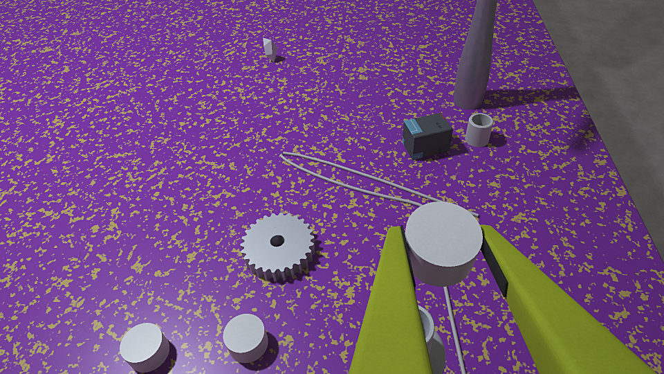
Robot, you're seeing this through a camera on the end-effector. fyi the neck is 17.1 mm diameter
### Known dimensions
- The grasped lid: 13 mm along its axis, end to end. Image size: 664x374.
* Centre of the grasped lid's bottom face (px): (437, 254)
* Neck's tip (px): (410, 324)
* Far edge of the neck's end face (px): (414, 303)
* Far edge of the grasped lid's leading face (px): (442, 225)
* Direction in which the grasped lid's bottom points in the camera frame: [0.04, 0.60, 0.80]
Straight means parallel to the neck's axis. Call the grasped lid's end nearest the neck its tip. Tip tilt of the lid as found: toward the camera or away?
As found, the tip is tilted 6° away from the camera.
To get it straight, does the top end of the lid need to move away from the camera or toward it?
Away
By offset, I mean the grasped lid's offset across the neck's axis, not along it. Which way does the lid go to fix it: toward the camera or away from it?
Toward the camera, 8.7 mm.
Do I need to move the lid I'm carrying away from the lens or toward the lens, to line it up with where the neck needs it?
I need to move it toward the lens.
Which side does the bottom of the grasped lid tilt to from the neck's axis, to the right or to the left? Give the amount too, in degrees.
Left, 2°
